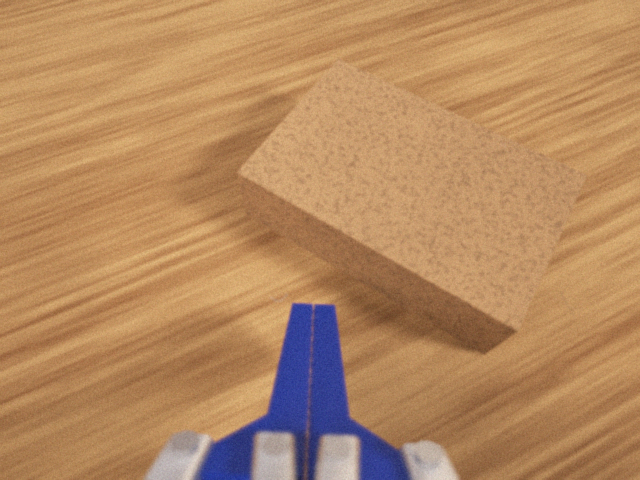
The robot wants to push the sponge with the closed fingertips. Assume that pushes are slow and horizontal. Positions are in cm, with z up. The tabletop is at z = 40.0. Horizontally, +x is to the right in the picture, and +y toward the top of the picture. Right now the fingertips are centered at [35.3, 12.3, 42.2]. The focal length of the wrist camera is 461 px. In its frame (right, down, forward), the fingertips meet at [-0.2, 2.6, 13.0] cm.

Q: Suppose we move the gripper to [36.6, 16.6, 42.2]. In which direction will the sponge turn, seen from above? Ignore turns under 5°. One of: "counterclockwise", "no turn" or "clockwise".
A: clockwise

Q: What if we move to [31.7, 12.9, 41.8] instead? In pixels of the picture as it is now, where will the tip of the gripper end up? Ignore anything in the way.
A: [190, 313]
